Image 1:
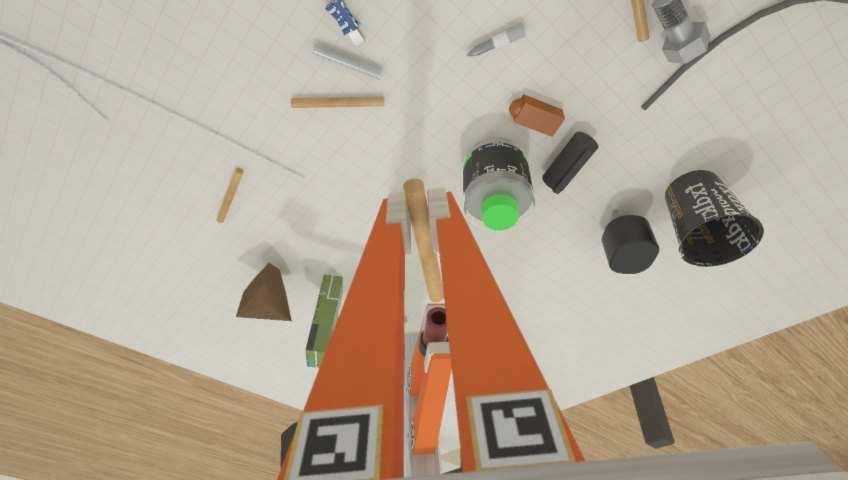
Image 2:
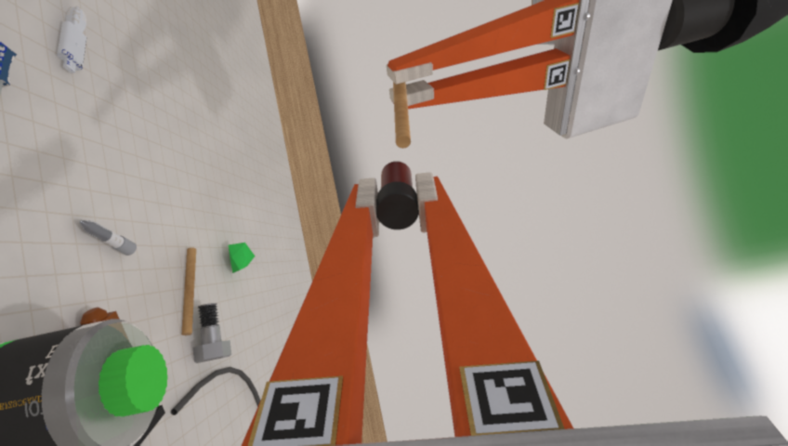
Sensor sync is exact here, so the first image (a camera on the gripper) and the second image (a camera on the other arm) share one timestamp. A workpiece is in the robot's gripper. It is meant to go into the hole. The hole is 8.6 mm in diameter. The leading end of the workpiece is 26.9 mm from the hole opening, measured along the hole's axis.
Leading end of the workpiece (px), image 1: [436, 295]
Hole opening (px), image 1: [439, 317]
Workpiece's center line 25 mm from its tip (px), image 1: [430, 265]
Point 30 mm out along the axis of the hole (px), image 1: [446, 284]
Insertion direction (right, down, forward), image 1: [-0.09, 0.65, 0.75]
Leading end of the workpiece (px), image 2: [403, 142]
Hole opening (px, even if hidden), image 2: [396, 174]
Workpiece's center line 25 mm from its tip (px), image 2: [401, 115]
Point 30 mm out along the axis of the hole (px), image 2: [395, 149]
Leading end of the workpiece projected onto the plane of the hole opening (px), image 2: [404, 163]
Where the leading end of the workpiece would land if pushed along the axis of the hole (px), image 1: [430, 324]
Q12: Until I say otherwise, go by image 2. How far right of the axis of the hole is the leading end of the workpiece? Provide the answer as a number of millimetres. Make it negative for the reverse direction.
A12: 4.1
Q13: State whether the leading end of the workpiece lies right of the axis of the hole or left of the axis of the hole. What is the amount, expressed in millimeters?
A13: 4.1 mm right
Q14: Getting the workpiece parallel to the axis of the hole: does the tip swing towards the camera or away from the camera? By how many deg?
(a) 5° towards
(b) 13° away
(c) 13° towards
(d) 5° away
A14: c
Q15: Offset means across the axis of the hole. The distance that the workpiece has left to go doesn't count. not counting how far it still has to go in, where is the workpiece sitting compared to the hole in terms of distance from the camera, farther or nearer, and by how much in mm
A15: nearer, 5.0 mm
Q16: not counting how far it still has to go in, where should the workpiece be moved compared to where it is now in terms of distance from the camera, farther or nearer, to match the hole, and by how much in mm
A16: farther, 5.0 mm
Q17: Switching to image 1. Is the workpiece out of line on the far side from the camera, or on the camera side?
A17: On the camera side, 5.4 mm.
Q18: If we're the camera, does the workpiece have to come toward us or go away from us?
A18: away from us
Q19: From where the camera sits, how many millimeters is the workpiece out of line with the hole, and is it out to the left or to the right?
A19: 3.6 mm, to the left
